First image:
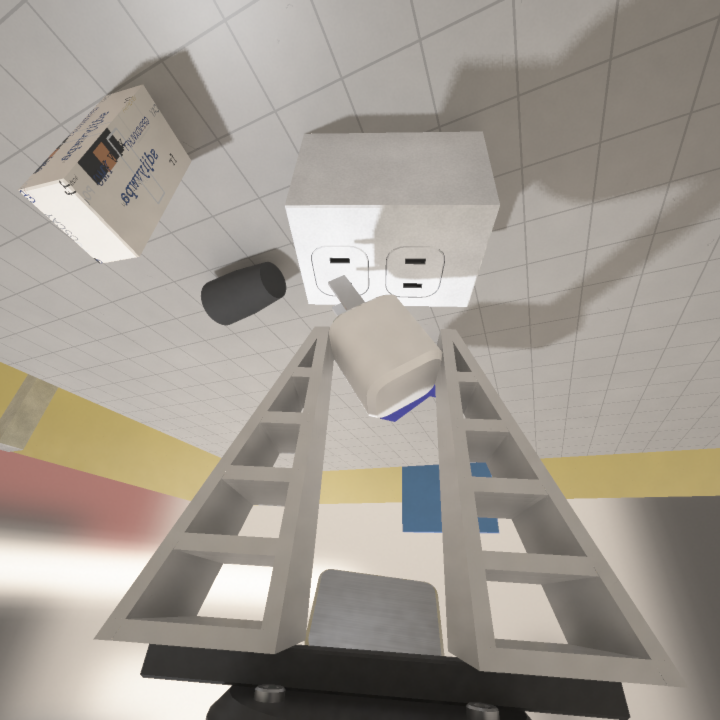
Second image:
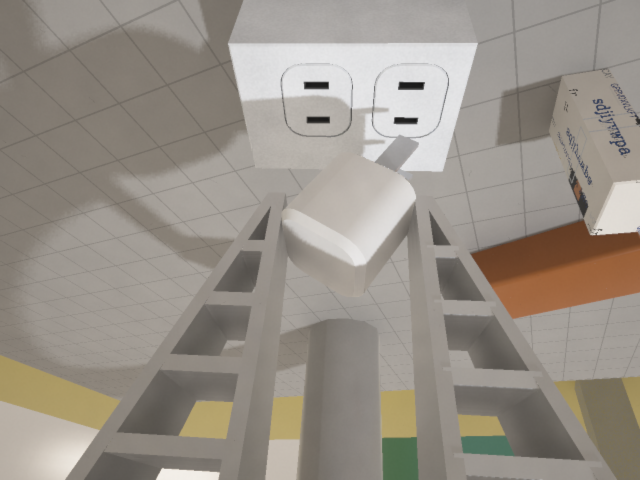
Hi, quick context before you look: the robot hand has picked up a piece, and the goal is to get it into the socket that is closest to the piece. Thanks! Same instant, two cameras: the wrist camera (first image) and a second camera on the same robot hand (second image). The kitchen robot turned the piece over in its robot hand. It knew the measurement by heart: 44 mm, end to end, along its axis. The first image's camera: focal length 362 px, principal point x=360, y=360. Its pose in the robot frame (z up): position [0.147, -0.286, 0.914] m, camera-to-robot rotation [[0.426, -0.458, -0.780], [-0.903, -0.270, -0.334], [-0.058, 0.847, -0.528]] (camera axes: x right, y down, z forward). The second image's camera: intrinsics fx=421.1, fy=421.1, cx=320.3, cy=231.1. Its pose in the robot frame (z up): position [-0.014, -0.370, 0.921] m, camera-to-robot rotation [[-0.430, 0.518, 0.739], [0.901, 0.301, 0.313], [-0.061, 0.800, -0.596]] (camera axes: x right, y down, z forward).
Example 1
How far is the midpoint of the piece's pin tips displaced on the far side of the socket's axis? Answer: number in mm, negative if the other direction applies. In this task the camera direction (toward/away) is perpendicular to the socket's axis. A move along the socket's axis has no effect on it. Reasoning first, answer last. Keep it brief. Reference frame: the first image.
The first image: tip at x=337, y=292, socket at x=341, y=273
The second image: tip at x=406, y=156, socket at x=408, y=104
Let g be the gap along the axis, d the offset away from the first image's camera, and s the offset to the right in the first image
s ≈ -0.5 mm
In the first image it looks 6.6 mm out along the axis: 0.71 g + 0.71 d = 6.6
In the second image it looks 14.7 mm out along the axis: 0.6 g - 0.74 d - 0.3 s = 14.7
Solving: g = 16.0 mm, d = -6.7 mm
Final answer: -6.7
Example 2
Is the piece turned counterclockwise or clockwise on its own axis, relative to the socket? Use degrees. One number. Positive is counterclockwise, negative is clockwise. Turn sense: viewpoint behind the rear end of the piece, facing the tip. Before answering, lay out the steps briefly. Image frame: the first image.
Across its tip, its midline runs from x=329, y=295 to x=345, y=288
Matched to the socket, that would run from x=329, y=295 to x=345, y=288
So it's rolled about 0°
Final answer: 0
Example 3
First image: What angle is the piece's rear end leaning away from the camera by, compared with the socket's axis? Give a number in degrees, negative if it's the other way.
-6
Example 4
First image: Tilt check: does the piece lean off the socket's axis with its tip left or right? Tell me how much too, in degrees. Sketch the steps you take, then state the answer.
Tip at x=337, y=292
30 mm back along its center line: x=381, y=354
If it were straight, that would be at x=328, y=365
The difference has a component of 51.5 px right
At about 3.24 px/mm, that's 51.5 / 3.24 = 15.9 mm
Its rear end leans asin(15.9 / 30) = 32° that way, so its tip points left
Final answer: Left, 32°
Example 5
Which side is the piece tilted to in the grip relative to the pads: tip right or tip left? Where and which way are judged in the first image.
Left
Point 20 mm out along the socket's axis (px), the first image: x=336, y=313
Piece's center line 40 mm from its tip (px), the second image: x=328, y=247
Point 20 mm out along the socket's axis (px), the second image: x=413, y=148
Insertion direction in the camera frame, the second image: [0.06, -0.80, 0.60]
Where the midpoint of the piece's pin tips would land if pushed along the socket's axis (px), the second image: x=403, y=121
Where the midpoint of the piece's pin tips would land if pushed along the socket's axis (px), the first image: x=341, y=260
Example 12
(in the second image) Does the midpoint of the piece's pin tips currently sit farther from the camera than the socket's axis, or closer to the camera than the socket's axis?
Farther
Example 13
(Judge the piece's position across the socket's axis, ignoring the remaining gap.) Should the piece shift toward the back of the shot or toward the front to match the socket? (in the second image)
Toward the front
